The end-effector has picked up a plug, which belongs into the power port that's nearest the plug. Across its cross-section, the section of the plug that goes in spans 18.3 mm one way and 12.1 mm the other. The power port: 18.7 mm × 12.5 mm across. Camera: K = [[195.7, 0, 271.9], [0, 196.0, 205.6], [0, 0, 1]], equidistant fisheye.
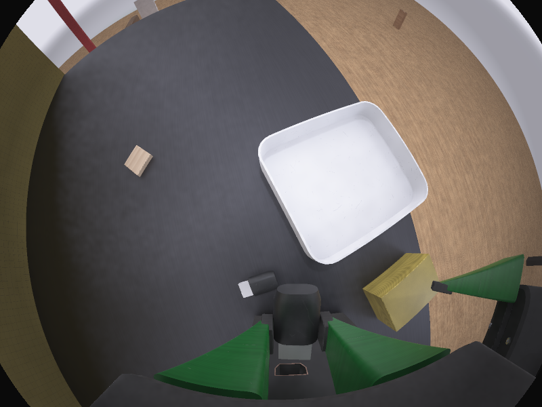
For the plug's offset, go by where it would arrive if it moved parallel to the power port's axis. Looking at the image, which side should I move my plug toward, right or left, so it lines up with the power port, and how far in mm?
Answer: Left, 2 mm

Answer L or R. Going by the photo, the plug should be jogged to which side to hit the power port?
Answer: L

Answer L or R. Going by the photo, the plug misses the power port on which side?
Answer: R

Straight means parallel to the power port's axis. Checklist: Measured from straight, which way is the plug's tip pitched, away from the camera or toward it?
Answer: The tip is pitched 9° away from the camera.

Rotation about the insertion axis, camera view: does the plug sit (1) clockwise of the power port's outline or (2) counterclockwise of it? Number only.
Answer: 1

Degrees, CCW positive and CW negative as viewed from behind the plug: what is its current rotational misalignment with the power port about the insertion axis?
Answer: -7°
